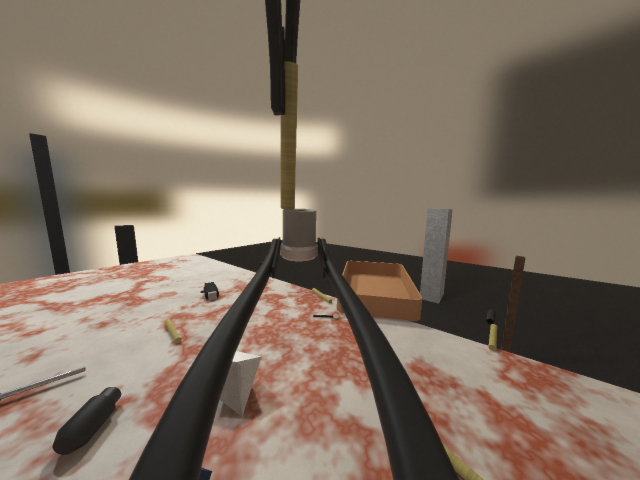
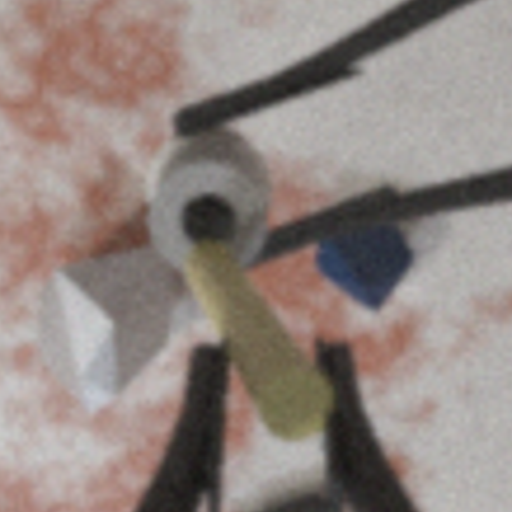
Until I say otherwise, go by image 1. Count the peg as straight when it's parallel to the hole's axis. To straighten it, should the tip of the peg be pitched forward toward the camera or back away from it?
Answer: The tip should be pitched forward toward the camera.
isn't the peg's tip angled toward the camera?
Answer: no
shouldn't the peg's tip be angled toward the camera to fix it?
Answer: yes
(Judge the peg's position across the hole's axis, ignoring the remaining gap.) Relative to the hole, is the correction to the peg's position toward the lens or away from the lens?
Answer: Toward the lens
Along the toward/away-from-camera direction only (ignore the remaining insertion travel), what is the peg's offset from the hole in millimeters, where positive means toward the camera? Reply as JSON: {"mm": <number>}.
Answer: {"mm": -2.6}
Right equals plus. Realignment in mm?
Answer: 6.6 mm
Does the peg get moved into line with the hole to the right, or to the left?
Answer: right
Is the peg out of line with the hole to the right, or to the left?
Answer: left
